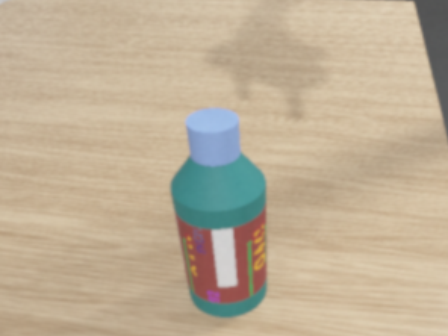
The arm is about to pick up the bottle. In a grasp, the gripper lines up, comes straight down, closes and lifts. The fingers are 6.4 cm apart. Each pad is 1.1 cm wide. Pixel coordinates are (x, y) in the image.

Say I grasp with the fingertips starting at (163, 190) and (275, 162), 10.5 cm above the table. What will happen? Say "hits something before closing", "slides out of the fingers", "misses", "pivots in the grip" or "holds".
slides out of the fingers
